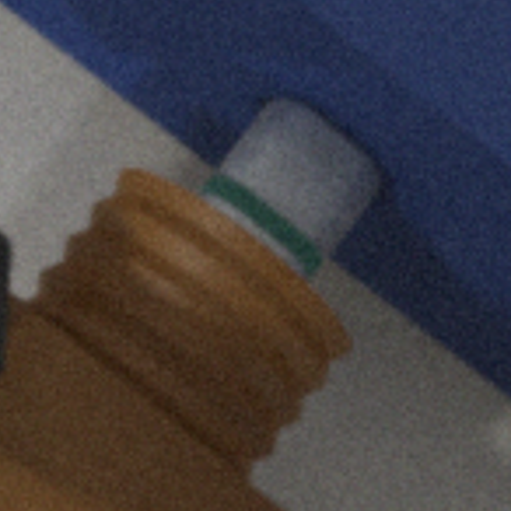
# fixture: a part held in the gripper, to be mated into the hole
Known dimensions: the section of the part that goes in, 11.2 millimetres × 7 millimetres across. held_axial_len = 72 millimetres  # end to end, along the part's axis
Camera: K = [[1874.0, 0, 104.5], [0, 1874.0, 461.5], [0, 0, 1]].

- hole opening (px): (319,153)
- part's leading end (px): (326,142)
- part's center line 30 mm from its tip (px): (100,436)
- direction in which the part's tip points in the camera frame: [0.60, -0.78, 0.16]
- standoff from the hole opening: 0.0010 m
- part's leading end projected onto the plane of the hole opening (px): (334,133)
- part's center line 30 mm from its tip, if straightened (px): (99,434)

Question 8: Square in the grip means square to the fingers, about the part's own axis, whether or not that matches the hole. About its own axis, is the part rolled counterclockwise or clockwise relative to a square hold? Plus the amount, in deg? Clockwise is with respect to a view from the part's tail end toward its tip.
counterclockwise, 21.8°

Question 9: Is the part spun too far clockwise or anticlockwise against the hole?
clockwise

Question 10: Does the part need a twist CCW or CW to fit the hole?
It needs a 5.7° twist CCW.

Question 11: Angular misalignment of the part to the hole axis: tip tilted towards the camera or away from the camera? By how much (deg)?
towards, 0.9°

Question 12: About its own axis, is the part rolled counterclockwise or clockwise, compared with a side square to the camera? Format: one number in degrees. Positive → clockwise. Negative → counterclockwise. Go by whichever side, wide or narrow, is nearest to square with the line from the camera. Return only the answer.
+4.9

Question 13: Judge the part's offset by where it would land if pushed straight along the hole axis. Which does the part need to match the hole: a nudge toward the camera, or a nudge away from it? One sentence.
It needs a nudge away from the camera.
